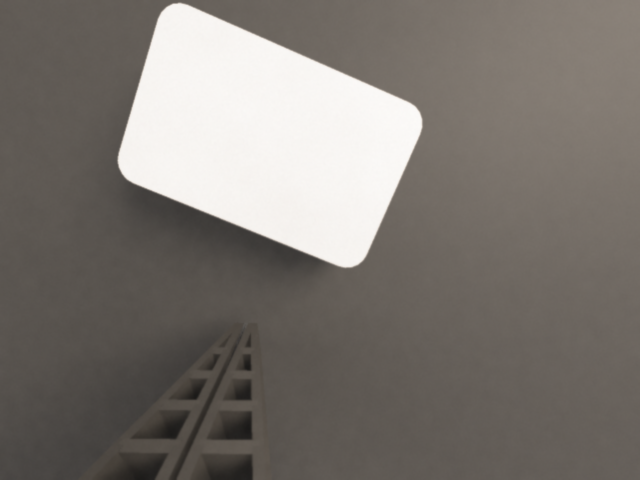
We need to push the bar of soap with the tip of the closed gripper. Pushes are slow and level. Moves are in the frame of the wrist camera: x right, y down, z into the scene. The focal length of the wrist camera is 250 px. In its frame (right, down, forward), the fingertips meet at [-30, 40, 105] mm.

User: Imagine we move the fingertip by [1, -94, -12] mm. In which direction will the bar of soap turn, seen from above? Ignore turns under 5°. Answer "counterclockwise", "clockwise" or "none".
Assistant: clockwise
